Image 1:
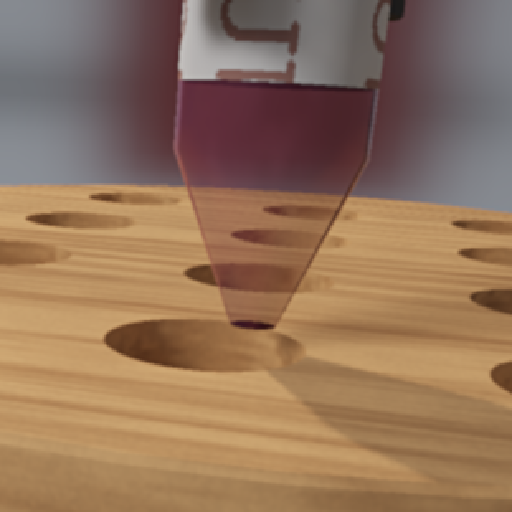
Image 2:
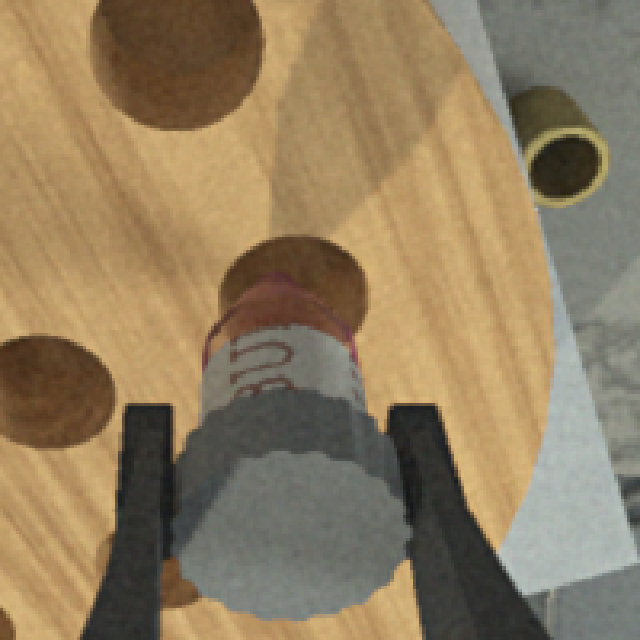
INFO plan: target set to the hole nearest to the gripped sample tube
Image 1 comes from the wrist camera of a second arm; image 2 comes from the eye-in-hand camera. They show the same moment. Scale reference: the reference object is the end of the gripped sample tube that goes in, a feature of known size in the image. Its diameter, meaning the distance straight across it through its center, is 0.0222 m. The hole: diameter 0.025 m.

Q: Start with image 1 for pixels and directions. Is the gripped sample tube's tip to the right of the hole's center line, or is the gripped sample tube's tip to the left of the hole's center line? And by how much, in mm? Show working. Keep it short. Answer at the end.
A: Tip at (252, 325), hole at (204, 342)
Gap along the axis ≈ 2.6 mm
Pushed straight in, it lands at (250, 345)
Its miss has a component of 46.6 px to the right
Scale that way ≈ 8.15 px/mm
Offset = 46.6 / 8.15 = 5.7 mm
=> right, 5.7 mm

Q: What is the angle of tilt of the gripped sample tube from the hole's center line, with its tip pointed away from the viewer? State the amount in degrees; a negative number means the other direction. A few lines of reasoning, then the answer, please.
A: If it were straight, the gripped sample tube would be seen about 77° from end-on
It's seen about 79° from end-on
Its back end leans 79 - 77 = 2° away from the viewer, so its tip points toward the viewer
=> -2
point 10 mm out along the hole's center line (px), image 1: (210, 261)
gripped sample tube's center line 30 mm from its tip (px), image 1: (279, 60)
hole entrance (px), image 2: (293, 302)
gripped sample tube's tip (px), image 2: (275, 286)
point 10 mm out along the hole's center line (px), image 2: (298, 336)
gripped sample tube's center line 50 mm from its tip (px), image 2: (287, 507)
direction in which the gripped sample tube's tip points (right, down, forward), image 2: [0.03, -0.58, 0.81]
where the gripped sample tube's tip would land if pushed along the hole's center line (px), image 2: (274, 277)

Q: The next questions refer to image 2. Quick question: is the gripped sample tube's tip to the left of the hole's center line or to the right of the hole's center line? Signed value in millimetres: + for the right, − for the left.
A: -2.5

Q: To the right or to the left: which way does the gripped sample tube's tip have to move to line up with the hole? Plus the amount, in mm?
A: right, 2.5 mm

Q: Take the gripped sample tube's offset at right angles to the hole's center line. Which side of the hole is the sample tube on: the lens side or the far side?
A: the lens side

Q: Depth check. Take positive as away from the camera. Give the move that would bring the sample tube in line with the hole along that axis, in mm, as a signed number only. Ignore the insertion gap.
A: +5.2
